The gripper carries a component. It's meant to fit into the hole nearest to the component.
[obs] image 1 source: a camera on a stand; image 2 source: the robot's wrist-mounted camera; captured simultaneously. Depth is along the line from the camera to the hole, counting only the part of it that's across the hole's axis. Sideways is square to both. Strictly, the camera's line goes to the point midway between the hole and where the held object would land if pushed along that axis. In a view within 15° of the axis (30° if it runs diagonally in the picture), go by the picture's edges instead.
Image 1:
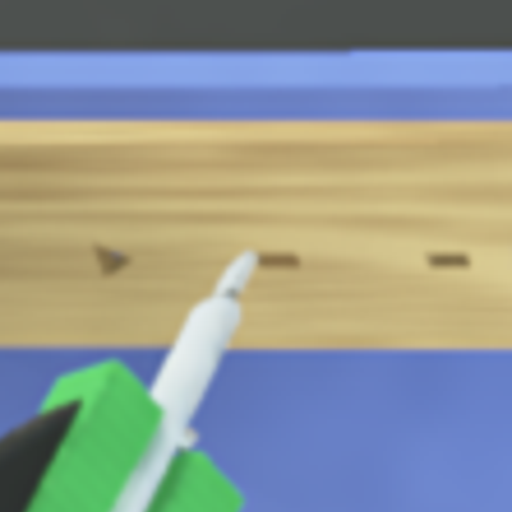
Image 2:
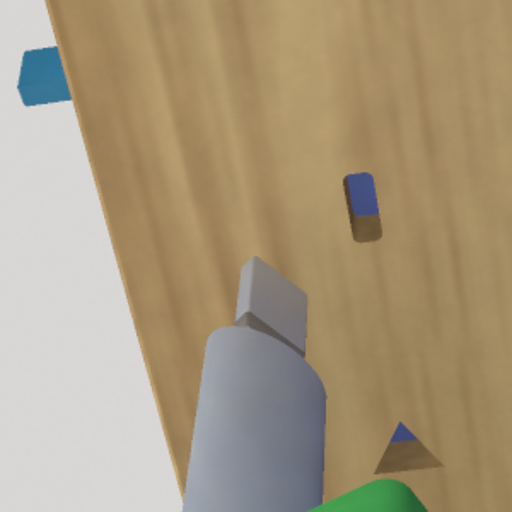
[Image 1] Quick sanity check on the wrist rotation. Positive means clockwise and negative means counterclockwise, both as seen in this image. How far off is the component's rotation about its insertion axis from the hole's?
-39°

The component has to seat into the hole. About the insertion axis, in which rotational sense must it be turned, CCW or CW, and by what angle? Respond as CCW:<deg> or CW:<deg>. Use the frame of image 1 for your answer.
CW:39

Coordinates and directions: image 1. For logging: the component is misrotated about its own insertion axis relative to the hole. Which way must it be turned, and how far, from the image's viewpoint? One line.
clockwise 39 degrees

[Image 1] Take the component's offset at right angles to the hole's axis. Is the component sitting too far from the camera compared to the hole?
No

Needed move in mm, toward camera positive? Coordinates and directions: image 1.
-5 mm

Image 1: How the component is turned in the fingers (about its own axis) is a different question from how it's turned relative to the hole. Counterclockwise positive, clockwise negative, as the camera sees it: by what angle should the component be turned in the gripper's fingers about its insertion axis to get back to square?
-17°

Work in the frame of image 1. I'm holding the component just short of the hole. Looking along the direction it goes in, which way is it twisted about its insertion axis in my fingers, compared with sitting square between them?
Counterclockwise

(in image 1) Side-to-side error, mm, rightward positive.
-4 mm

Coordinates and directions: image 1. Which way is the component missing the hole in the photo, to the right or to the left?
It's missing it to the left.

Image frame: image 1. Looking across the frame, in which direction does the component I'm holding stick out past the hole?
To the left.
